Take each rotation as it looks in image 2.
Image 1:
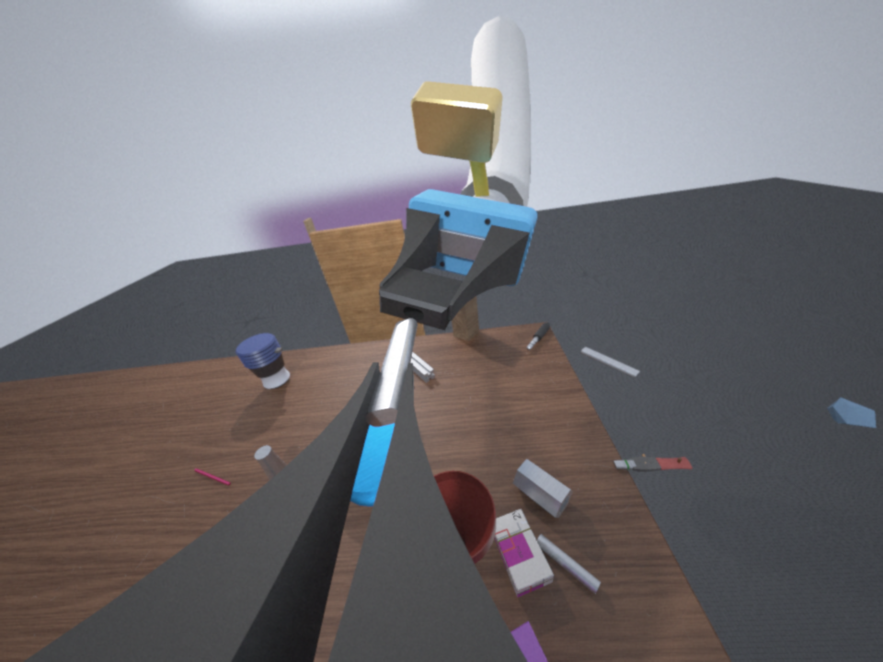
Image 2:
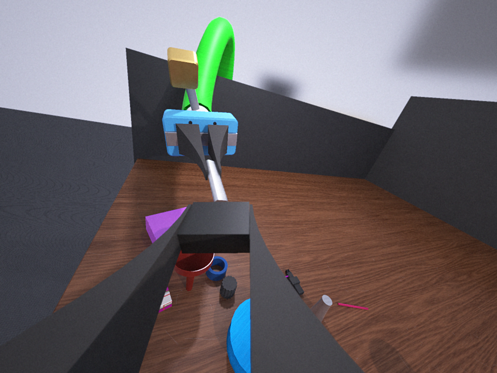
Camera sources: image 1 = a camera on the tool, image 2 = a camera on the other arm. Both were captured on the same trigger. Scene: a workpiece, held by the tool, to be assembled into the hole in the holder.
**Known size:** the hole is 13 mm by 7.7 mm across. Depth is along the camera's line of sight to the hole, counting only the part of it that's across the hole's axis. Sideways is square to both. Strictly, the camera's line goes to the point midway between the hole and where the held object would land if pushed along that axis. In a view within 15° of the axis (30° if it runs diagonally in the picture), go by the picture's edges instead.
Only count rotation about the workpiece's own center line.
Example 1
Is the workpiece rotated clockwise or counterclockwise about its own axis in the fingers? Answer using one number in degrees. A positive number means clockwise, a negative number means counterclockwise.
19

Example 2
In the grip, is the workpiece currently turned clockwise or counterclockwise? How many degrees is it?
19 degrees clockwise
